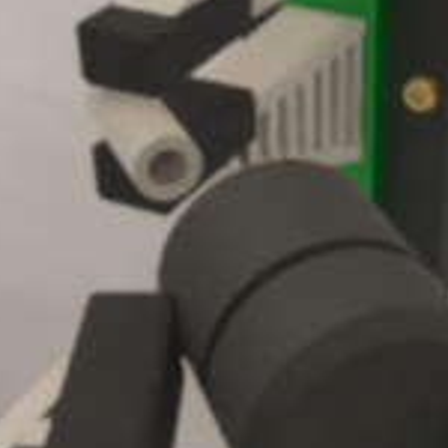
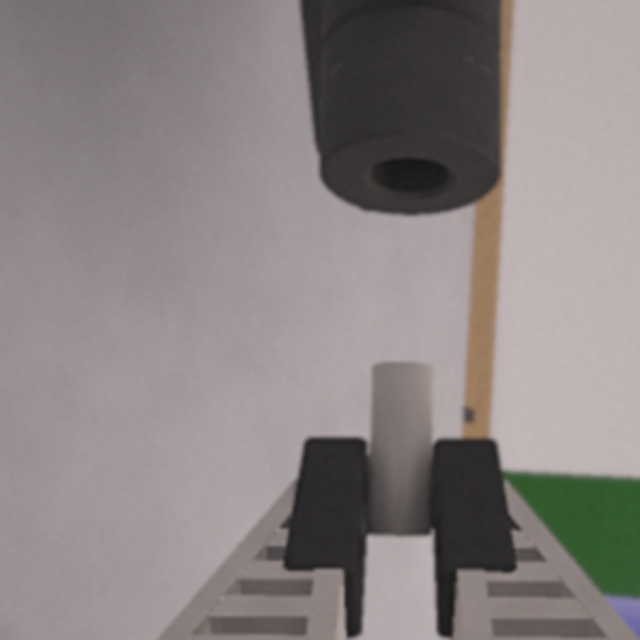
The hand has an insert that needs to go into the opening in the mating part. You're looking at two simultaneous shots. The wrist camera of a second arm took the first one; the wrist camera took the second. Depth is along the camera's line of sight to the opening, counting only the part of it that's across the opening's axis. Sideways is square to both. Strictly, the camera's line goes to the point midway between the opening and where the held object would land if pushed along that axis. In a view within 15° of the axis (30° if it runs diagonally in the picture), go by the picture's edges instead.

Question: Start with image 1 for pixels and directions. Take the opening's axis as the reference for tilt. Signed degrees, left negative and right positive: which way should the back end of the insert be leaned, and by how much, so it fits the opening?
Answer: +3°
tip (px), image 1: (168, 168)
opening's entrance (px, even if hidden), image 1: (270, 261)
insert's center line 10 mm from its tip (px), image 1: (138, 127)
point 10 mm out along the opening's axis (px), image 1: (234, 206)
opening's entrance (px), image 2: (409, 179)
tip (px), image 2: (403, 367)
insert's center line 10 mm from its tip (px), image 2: (401, 457)
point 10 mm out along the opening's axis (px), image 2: (408, 267)
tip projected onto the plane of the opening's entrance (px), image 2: (405, 194)
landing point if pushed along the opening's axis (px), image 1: (229, 275)
